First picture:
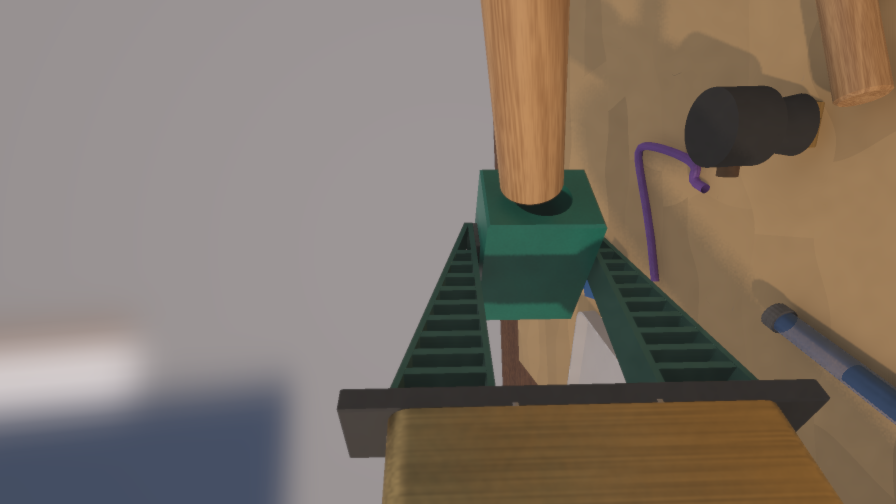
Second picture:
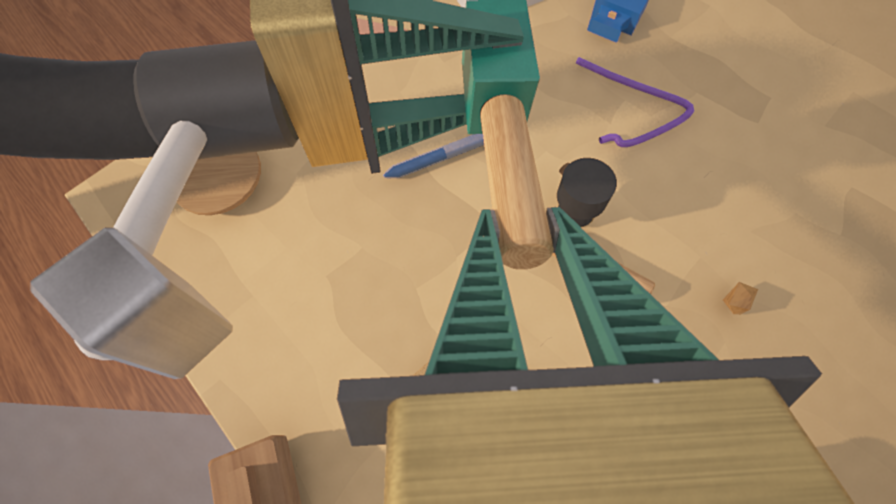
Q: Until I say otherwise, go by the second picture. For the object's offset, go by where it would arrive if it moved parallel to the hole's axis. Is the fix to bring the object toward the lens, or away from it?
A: Away from the lens, 4 mm.
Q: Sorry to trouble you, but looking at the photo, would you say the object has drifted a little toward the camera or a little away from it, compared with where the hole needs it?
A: toward
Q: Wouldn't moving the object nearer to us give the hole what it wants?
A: No
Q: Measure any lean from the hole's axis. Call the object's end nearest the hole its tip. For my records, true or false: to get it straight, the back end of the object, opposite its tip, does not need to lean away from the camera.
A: False
